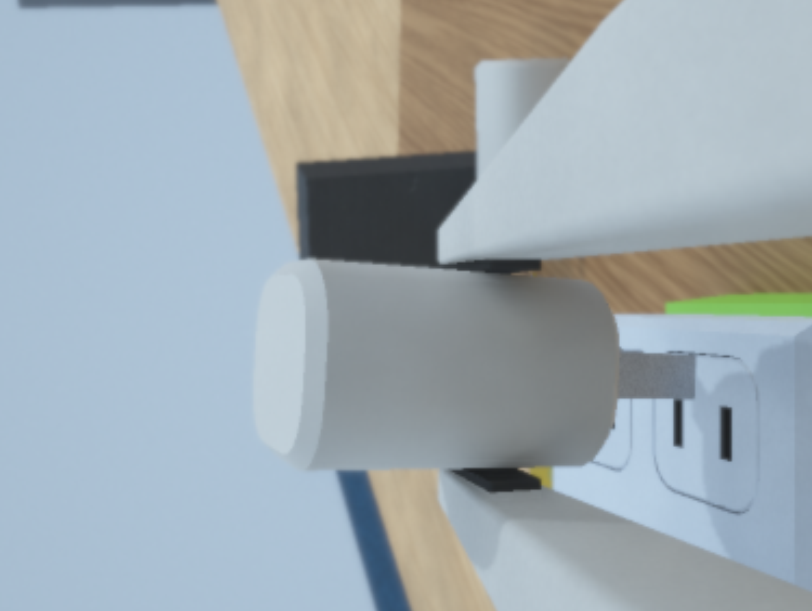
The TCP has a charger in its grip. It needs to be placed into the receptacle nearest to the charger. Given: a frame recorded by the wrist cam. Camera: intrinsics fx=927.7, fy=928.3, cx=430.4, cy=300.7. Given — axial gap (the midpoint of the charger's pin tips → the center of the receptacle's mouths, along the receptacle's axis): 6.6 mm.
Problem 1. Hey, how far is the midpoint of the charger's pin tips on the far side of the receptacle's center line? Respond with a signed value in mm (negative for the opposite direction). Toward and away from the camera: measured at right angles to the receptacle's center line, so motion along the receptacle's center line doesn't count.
-2.0

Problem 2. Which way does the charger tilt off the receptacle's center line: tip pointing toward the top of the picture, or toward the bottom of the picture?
Down

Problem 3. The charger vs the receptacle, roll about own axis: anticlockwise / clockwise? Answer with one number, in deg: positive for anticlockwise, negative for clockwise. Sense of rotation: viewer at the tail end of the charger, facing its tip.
0.0

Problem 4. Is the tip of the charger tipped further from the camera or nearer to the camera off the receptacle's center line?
Further

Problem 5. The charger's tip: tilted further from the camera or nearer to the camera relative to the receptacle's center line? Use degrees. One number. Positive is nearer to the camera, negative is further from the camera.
-6.2
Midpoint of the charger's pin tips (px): (666, 373)
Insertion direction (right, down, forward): [0.96, 0.00, 0.29]
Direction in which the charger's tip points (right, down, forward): [0.92, 0.06, 0.39]
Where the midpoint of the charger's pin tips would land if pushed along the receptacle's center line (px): (704, 372)
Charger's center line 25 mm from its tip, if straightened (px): (509, 377)
